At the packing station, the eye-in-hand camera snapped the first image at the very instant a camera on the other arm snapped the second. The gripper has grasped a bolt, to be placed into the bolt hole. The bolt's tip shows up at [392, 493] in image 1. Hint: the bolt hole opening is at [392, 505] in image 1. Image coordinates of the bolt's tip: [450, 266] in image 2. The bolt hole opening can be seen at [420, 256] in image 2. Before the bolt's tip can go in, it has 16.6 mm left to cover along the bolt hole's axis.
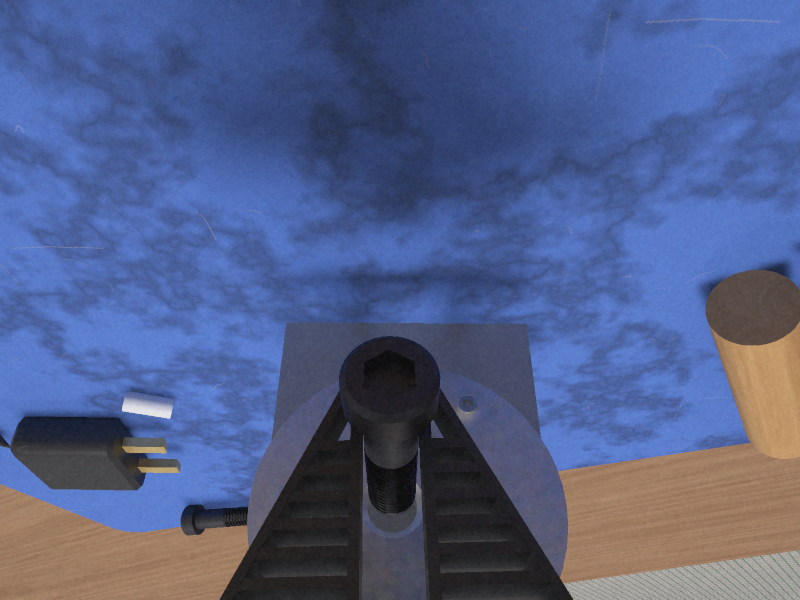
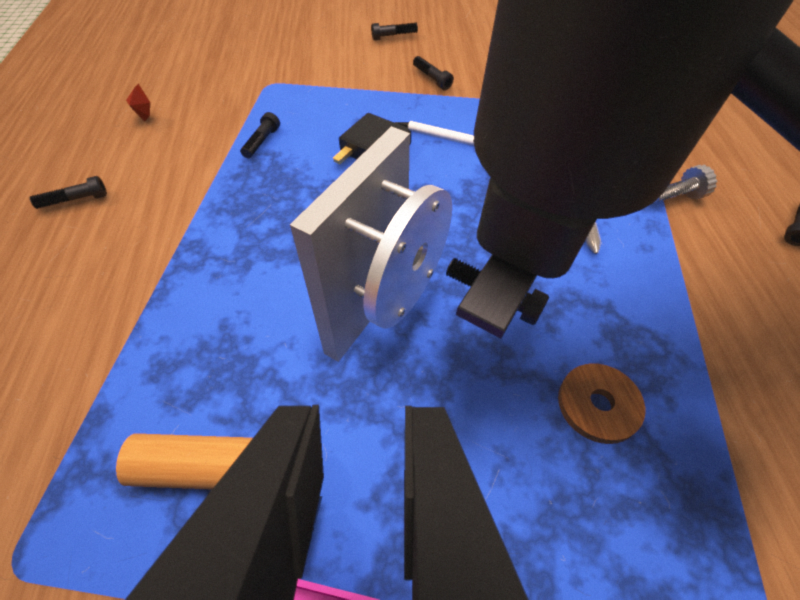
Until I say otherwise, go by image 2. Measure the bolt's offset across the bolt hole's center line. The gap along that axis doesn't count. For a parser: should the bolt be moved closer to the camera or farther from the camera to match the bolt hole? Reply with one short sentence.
It should be moved farther from the camera.
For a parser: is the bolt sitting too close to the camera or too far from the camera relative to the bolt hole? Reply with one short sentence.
It is too close to the camera.
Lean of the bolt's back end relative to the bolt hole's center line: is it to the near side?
no
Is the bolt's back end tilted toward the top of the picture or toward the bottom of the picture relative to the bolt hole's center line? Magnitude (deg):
1° down
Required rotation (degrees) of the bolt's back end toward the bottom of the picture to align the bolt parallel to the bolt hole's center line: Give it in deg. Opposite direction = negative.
-1
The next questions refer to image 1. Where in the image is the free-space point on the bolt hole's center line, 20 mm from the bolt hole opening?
[391, 472]
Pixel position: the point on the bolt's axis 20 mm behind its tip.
[391, 451]
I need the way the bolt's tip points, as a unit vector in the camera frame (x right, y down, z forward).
[0.00, 0.61, 0.79]
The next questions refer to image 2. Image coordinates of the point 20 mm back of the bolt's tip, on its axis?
[488, 284]
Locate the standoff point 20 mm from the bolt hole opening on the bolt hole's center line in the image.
[456, 273]
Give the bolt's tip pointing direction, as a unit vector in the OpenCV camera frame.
[-0.85, -0.45, 0.28]
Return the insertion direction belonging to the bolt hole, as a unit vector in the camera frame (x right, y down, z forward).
[-0.85, -0.43, 0.31]
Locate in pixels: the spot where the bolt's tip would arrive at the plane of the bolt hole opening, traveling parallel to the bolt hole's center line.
[420, 252]
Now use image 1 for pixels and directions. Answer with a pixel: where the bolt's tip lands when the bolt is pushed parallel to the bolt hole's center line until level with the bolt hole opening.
[392, 519]
